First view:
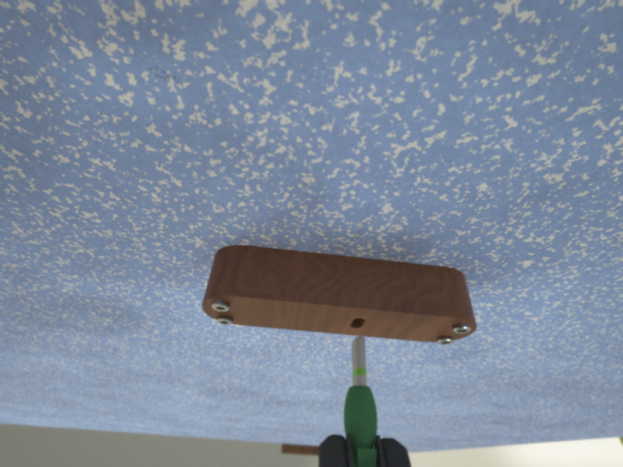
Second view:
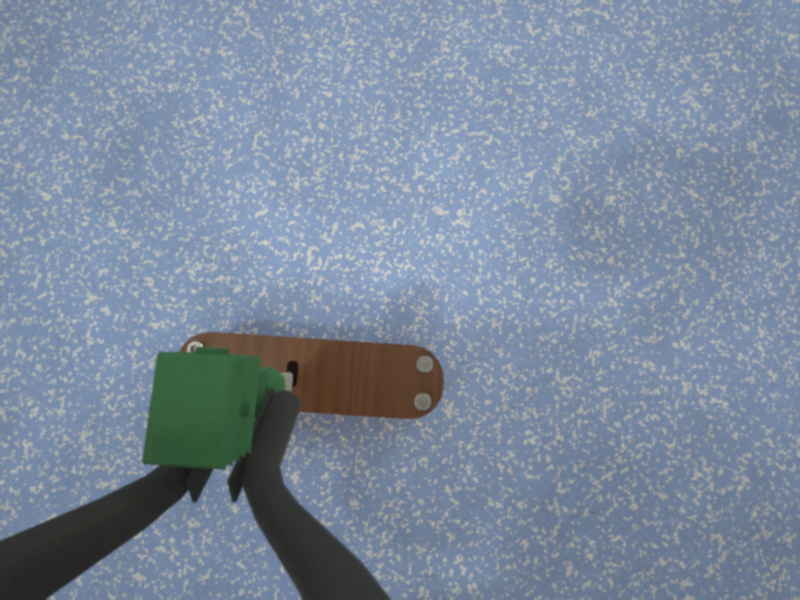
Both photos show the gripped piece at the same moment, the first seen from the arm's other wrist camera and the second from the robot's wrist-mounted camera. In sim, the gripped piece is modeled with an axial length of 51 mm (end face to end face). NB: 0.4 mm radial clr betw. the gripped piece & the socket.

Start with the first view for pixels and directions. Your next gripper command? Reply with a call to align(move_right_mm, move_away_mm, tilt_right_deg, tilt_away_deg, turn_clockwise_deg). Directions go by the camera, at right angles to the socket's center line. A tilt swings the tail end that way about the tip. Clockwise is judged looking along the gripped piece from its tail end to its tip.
align(0.0, 2.5, 0, 0, 0)
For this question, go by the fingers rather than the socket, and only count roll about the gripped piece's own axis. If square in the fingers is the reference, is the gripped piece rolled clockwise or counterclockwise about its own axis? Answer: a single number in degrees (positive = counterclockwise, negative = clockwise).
-4
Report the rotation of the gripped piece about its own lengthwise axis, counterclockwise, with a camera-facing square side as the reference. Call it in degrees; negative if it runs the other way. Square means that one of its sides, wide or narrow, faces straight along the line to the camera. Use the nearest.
-13
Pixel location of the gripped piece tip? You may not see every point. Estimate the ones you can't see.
(358, 340)
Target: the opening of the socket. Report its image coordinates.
(357, 323)
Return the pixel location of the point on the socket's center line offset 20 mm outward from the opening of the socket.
(359, 405)
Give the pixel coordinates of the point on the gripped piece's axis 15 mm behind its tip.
(359, 405)
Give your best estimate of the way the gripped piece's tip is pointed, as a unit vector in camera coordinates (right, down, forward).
[0.05, -0.81, 0.59]
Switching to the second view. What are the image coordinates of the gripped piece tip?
(287, 384)
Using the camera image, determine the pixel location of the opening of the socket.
(291, 373)
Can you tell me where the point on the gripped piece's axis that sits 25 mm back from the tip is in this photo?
(253, 393)
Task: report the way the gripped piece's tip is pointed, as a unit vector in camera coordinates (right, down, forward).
[0.00, 0.13, 0.99]
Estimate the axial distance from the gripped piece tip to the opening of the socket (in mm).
5.3 mm
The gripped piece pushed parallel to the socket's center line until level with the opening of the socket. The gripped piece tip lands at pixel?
(293, 383)
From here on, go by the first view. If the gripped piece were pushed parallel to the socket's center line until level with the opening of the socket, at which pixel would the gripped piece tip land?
(357, 319)
